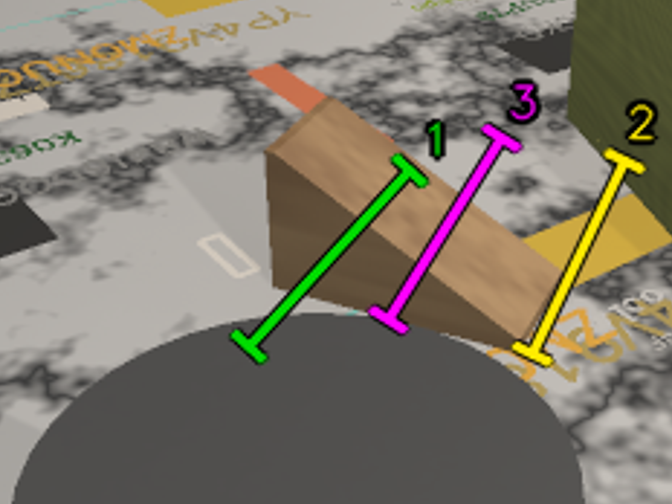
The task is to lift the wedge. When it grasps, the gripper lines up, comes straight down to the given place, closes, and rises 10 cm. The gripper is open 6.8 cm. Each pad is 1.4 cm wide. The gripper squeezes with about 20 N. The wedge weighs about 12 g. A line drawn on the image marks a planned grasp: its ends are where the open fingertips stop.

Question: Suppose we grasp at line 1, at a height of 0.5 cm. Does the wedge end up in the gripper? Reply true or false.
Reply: true
